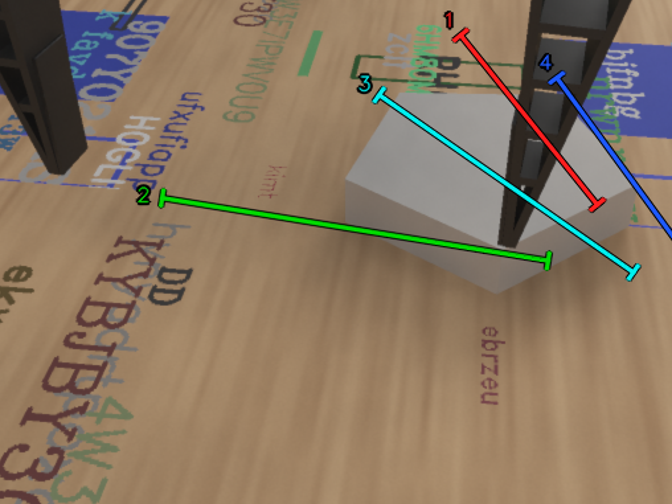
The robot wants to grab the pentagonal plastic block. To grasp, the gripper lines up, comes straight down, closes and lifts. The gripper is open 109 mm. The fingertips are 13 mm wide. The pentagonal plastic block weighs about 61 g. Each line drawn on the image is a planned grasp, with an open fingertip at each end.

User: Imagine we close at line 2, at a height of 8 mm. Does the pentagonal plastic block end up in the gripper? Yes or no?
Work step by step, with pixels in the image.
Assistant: Open fingertips: (162, 198) and (548, 260)
Way in: a finger hits the pentagonal plastic block at (555, 224).
Answer: No
